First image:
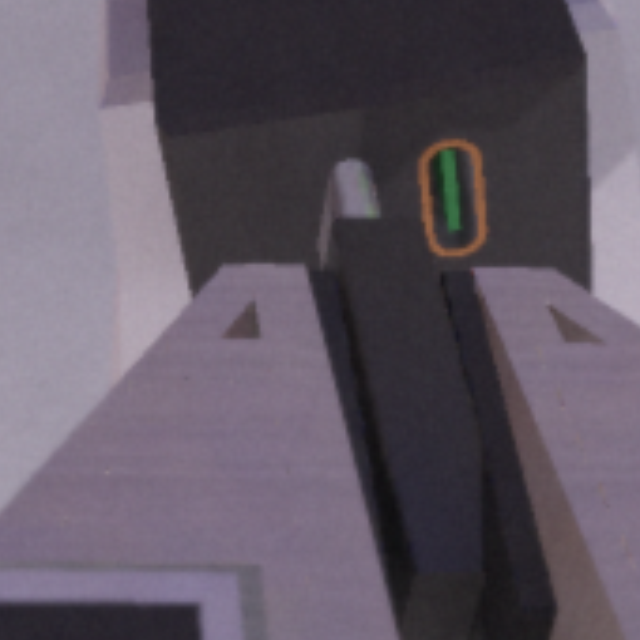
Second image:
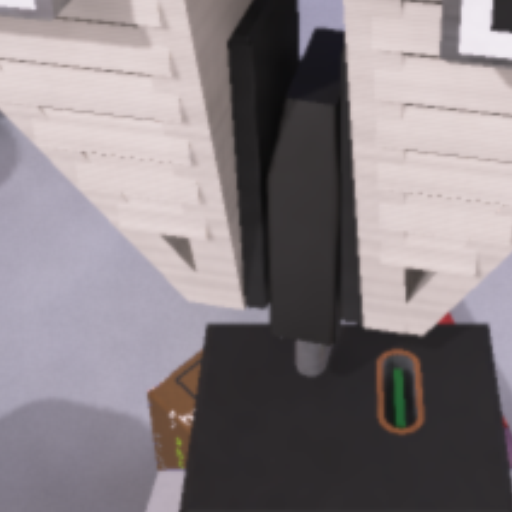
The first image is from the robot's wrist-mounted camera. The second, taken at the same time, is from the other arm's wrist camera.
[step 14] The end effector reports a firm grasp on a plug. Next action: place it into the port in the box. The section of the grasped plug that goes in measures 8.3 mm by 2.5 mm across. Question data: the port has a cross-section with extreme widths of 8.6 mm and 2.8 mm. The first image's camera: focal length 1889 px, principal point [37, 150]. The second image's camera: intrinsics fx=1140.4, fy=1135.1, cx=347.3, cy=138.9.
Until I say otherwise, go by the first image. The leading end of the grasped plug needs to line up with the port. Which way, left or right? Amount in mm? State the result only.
right, 6.7 mm

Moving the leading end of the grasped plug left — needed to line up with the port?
no

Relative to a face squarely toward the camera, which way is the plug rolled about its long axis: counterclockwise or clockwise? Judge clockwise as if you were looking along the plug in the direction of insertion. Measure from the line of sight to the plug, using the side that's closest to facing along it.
clockwise
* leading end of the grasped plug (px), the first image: [343, 206]
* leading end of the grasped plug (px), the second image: [318, 340]
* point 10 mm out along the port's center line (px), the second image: [402, 304]
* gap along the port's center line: 2.8 mm
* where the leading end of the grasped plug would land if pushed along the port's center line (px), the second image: [319, 363]
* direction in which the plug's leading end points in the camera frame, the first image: [-0.04, -0.68, 0.73]
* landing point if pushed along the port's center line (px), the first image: [337, 177]

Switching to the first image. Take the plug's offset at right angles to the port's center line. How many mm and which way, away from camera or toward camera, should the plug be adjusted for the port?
3.7 mm away from the camera.
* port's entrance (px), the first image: [453, 199]
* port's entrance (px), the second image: [399, 390]
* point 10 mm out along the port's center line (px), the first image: [481, 307]

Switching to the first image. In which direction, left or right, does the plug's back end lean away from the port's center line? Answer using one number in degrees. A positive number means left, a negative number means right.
-1
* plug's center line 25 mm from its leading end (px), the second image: [324, 115]

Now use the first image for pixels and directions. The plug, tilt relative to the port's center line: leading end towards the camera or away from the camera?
towards

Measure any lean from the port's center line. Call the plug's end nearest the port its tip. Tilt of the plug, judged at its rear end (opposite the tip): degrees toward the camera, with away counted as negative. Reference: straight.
-5°

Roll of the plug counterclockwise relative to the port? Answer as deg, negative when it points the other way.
-12

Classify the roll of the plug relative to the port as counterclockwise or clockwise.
clockwise
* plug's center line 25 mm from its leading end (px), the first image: [419, 547]
